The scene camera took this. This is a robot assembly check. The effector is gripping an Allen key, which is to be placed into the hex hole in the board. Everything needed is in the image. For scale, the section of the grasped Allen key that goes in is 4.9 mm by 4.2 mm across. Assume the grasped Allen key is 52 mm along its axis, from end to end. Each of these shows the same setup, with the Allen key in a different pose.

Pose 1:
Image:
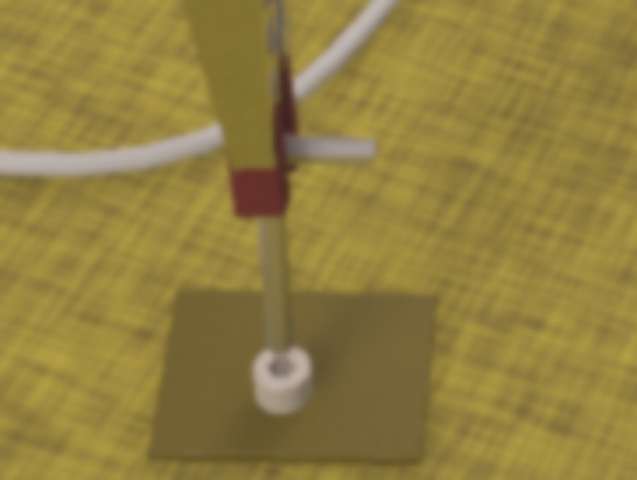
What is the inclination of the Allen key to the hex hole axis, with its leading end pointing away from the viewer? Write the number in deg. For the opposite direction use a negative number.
0
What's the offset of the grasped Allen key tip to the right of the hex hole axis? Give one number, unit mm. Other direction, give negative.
0.0
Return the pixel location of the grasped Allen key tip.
(280, 346)
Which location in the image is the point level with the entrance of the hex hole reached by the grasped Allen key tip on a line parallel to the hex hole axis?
(282, 366)

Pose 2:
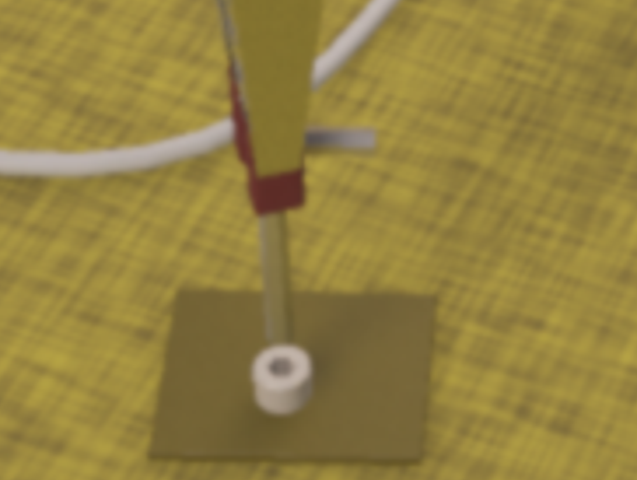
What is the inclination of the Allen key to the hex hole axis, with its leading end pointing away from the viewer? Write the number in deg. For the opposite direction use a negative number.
0
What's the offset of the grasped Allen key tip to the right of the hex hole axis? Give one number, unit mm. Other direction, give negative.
0.1
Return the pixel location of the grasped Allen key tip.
(280, 338)
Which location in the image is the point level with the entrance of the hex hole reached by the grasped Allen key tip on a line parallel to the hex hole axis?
(282, 366)

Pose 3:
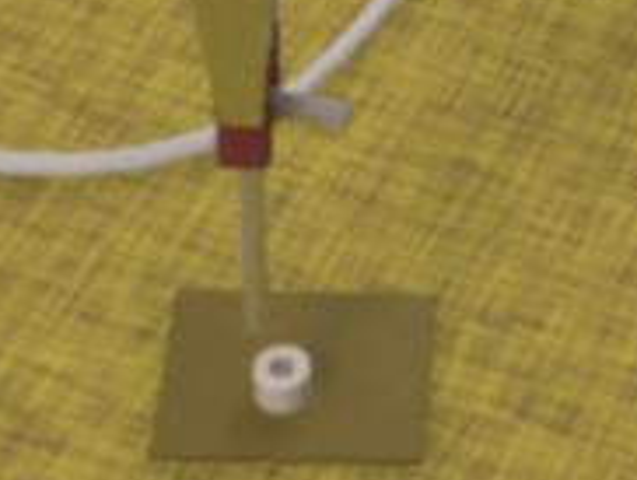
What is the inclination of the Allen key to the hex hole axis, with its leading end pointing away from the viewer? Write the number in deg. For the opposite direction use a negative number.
-8
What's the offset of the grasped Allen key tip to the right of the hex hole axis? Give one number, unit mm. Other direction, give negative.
-3.8
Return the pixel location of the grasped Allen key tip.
(257, 326)
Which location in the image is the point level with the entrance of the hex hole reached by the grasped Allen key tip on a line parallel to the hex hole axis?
(260, 366)

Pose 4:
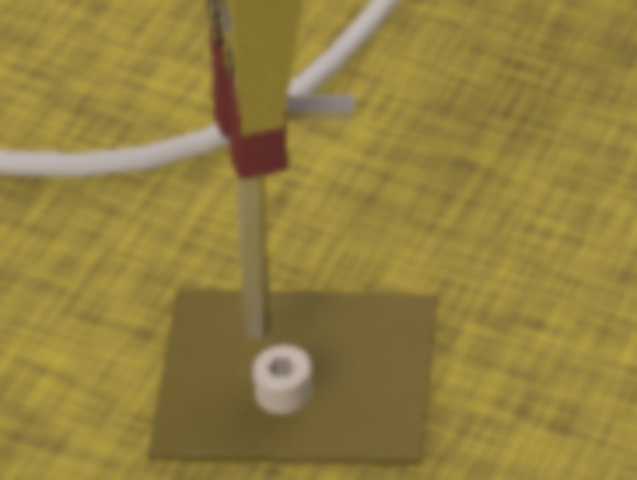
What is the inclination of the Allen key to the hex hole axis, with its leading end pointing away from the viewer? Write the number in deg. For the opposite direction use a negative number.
-8
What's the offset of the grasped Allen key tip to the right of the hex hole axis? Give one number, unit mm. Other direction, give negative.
-3.9
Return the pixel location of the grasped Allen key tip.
(256, 331)
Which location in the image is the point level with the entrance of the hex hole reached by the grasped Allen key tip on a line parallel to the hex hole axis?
(257, 332)
